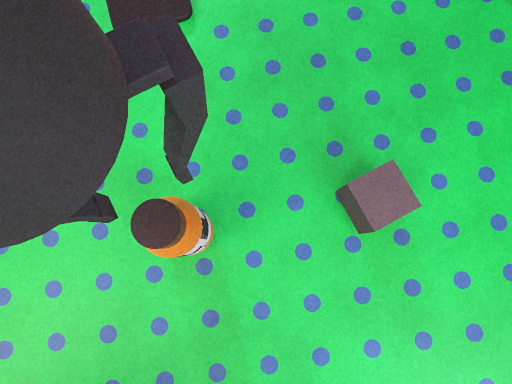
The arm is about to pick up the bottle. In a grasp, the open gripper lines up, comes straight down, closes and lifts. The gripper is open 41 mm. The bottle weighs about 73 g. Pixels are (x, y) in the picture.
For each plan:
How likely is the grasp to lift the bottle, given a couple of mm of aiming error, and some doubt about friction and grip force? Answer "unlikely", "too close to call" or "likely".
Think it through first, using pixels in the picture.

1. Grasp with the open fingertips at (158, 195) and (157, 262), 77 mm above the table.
Way in: clear.
The fingers overlap it by 22 mm from their tips.
Width at the pads: 31 mm
Once gripped, the pads press on it about 25° from head-on.
Weight: about 73 g
Center of mass: (177, 228), 5 mm horizontally from the middle of where it's gripped
The pads can hold that.
Answer: likely
